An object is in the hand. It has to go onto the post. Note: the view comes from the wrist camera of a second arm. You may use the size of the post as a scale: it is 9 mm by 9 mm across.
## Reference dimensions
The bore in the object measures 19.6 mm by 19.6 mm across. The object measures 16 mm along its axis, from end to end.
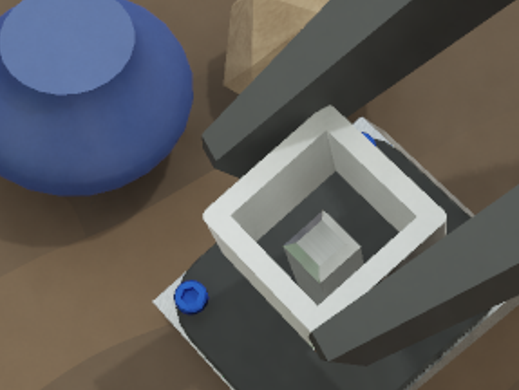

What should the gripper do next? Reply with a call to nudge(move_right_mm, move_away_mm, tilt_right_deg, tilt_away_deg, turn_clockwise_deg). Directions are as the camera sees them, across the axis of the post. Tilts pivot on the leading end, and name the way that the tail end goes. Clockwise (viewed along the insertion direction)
nudge(-1.4, 2.7, 0, 0, 0)
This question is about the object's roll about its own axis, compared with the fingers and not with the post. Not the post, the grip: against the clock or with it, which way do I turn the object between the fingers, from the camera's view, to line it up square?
with
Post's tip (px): (320, 243)
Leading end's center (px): (332, 250)
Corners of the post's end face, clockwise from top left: (296, 242), (321, 220), (345, 243), (319, 266)
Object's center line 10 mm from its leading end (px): (326, 230)
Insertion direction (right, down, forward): [0.19, 0.29, 0.94]
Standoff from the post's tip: 2.6 mm
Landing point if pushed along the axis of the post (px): (333, 255)
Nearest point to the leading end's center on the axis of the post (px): (319, 237)
